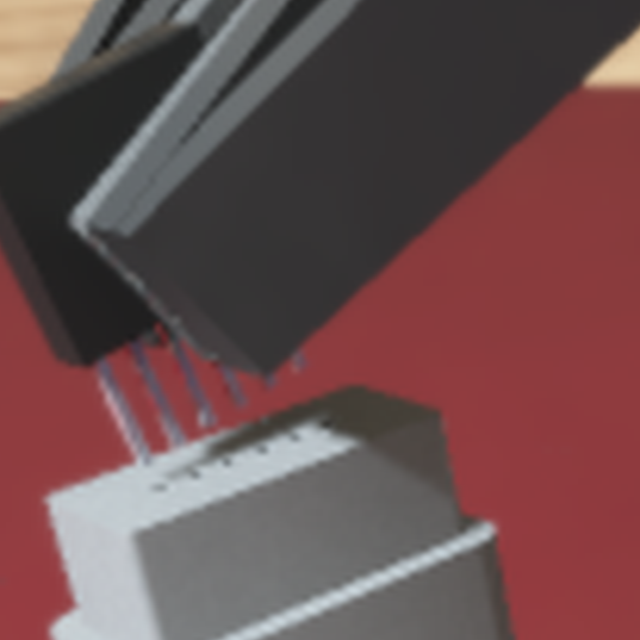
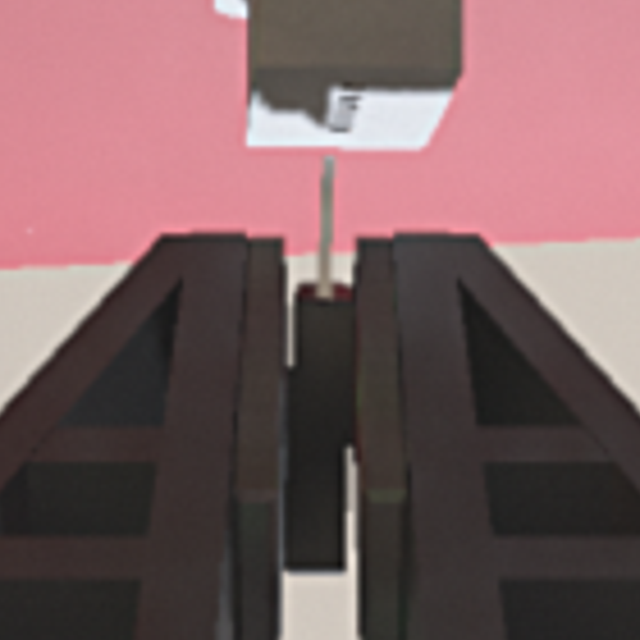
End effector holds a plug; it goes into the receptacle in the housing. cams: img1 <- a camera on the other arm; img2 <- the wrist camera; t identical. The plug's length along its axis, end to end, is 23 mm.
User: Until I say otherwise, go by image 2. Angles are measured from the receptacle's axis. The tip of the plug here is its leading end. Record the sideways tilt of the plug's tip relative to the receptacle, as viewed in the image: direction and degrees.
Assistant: Right, 2°
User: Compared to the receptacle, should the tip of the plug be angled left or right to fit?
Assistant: Left.
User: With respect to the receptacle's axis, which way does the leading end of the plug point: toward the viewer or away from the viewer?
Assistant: toward
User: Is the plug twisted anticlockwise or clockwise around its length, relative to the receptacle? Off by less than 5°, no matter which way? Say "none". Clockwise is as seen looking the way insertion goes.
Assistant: none
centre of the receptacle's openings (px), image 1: [247, 454]
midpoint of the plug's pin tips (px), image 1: [225, 414]
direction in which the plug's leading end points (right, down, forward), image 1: [0.28, 0.80, 0.54]
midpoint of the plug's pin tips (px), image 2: [328, 156]
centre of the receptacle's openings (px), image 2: [346, 110]
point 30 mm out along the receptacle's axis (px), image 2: [347, 634]
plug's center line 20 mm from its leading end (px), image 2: [316, 498]
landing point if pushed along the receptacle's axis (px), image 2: [328, 111]
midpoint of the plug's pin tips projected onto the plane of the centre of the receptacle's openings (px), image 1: [234, 453]
